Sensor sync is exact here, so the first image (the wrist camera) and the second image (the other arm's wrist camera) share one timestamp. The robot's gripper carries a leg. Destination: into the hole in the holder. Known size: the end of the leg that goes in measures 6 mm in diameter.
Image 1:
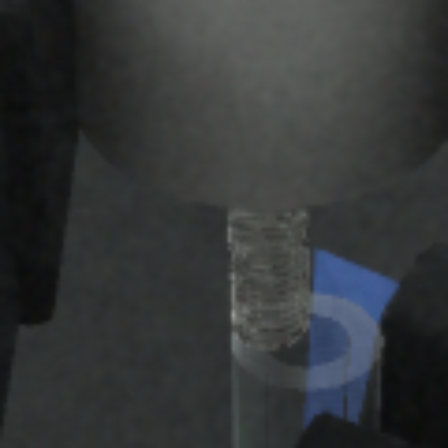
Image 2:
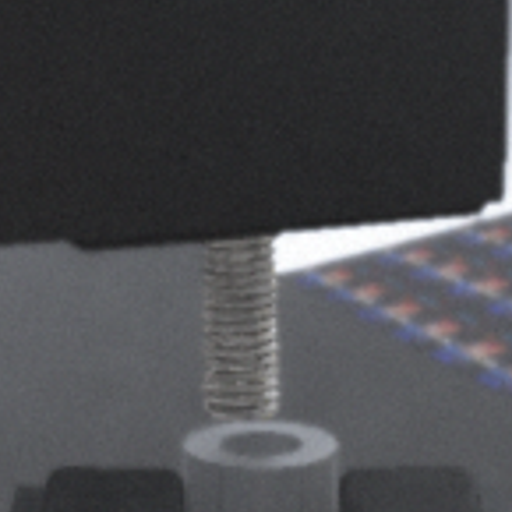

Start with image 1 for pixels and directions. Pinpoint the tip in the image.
[269, 326]

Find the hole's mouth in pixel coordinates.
[306, 339]

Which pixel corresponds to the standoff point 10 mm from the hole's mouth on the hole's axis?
[307, 246]

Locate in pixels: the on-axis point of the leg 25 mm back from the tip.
[267, 71]

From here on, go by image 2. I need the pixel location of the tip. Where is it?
[240, 411]

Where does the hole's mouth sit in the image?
[261, 443]

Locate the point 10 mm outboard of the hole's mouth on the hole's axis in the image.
[261, 318]

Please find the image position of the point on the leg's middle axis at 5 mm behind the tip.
[240, 349]

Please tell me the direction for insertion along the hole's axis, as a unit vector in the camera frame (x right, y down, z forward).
[0.00, 1.00, 0.10]

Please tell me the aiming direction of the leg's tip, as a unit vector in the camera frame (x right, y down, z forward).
[0.00, 1.00, 0.09]

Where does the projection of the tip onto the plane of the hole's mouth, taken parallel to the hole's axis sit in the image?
[240, 433]

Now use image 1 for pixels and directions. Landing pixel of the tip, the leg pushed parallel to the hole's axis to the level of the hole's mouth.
[269, 343]

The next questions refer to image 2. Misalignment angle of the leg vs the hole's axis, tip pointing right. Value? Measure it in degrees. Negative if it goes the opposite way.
0.1

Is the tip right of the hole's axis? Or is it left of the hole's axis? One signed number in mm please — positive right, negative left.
-1.6

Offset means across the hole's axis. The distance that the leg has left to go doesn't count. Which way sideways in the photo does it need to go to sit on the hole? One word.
right

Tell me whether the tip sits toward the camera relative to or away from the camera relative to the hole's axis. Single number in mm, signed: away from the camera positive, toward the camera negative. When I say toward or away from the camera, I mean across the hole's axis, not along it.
2.5

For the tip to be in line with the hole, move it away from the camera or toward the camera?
toward
